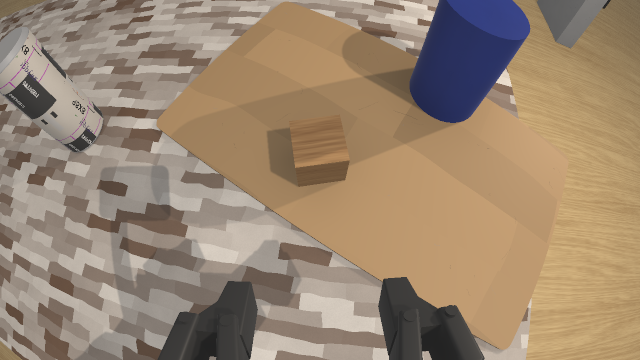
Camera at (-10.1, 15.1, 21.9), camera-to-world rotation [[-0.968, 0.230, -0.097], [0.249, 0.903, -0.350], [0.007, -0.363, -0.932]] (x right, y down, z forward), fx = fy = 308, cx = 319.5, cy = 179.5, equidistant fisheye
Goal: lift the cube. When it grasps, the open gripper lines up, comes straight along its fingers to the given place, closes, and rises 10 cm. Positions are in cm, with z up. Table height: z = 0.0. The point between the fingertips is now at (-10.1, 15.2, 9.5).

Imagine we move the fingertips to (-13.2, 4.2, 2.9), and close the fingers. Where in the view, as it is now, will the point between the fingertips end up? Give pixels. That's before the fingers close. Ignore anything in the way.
(321, 129)

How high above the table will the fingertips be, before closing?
2.9 cm

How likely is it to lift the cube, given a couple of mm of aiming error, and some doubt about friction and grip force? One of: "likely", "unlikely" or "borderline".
likely

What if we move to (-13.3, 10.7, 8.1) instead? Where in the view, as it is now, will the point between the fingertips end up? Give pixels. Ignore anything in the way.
(358, 185)

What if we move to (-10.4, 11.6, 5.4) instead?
(306, 230)

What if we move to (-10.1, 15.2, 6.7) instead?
(317, 296)
